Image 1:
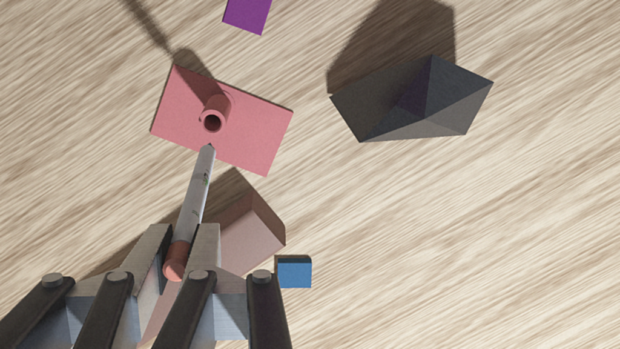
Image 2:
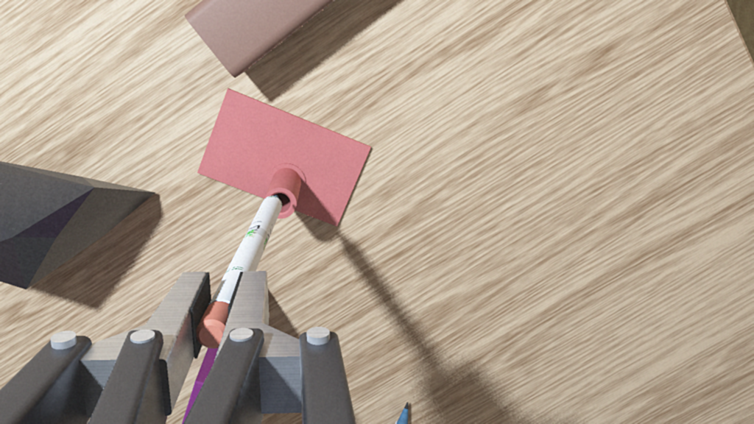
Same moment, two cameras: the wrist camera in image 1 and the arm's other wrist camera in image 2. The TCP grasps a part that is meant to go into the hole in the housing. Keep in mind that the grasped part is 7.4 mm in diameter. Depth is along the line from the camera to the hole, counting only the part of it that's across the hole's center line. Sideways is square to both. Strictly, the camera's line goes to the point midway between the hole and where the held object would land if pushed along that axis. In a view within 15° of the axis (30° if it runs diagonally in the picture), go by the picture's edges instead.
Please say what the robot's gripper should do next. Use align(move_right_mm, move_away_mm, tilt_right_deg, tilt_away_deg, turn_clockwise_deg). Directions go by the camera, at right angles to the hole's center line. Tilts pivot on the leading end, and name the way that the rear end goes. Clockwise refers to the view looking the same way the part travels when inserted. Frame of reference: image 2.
align(2.3, 6.3, 2, -1, 0)
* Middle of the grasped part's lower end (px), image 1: (210, 143)
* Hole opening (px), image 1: (212, 123)
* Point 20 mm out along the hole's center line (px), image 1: (207, 134)
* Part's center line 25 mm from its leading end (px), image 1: (205, 160)
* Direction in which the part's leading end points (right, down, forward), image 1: [-0.09, -0.35, 0.93]
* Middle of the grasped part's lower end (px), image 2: (276, 195)
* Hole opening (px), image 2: (280, 203)
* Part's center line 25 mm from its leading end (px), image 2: (268, 214)
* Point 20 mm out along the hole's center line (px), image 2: (275, 217)
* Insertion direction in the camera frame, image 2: [-0.06, -0.29, 0.96]
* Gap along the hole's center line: 12.3 mm
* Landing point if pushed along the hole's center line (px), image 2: (279, 187)
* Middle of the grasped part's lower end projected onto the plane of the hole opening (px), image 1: (212, 136)
